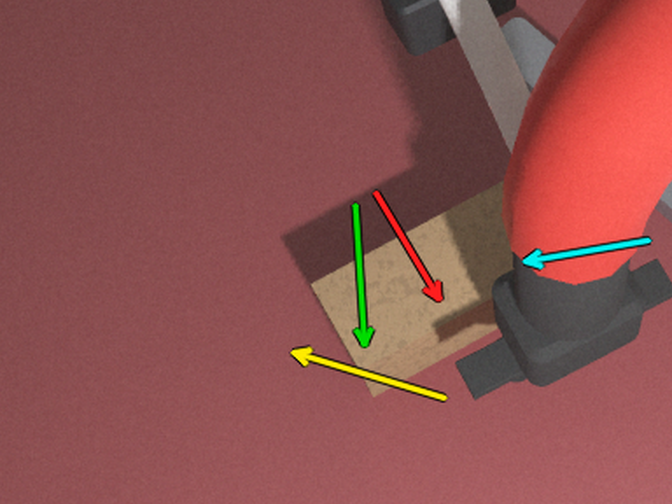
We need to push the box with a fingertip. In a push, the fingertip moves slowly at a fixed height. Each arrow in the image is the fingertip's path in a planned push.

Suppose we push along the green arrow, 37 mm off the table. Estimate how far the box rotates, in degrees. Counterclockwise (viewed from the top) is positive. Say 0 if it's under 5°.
35
